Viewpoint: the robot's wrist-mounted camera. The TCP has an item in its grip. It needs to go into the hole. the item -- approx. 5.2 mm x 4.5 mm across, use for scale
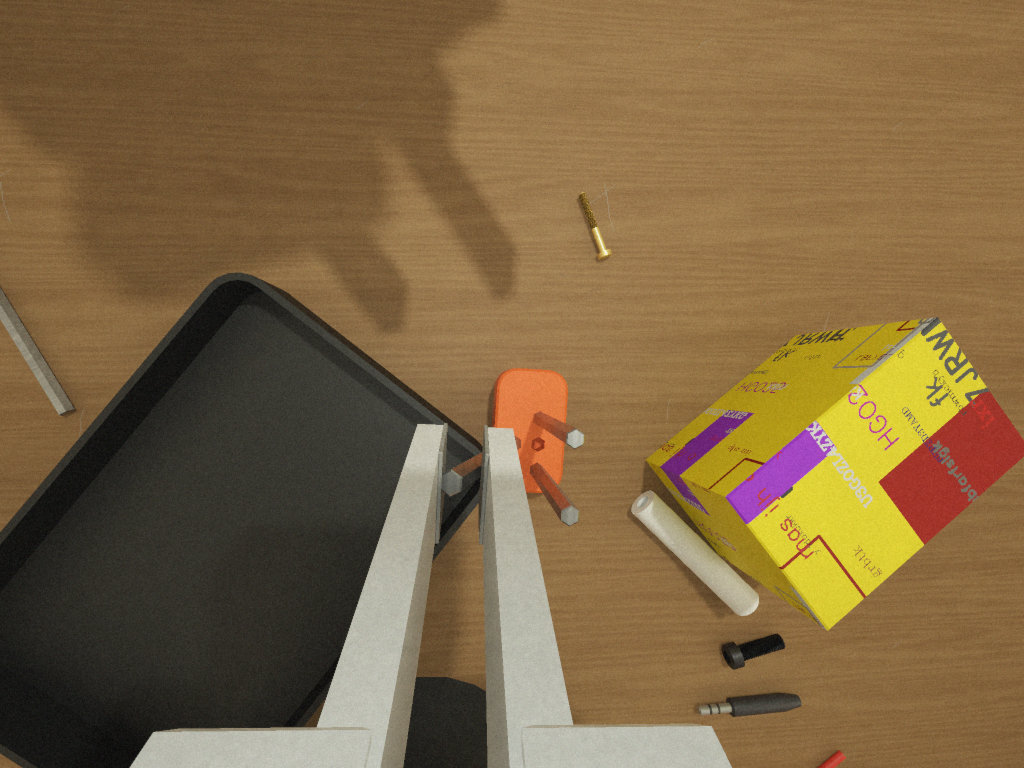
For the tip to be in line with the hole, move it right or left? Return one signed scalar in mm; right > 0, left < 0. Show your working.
Tip at (514, 443), hole at (538, 444)
Gap along the axis ≈ 18.8 mm
Pushed straight in, it lands at (509, 435)
Its miss has a component of 29.0 px left
Scale that way ≈ 2.75 px/mm
Offset = 29.0 / 2.75 = 10.5 mm
Answer: 10.5

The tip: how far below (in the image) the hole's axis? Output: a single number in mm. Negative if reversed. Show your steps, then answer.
Tip at (514, 443), hole at (538, 444)
Gap along the axis ≈ 18.8 mm
Pushed straight in, it lands at (509, 435)
Its miss has a component of 8.9 px up in the image
Scale that way ≈ 2.77 px/mm
Offset = 8.9 / 2.77 = 3.2 mm
Answer: -3.2

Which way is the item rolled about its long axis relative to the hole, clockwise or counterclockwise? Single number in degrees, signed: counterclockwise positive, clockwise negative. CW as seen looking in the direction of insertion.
0

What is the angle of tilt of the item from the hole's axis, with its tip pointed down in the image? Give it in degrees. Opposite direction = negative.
1

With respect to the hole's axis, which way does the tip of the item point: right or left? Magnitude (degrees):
right, 17 degrees
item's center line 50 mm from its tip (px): (469, 471)
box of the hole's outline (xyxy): [531, 437, 544, 451]
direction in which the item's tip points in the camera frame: [0.20, 0.00, 0.98]
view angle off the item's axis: 13 degrees
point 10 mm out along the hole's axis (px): (542, 448)
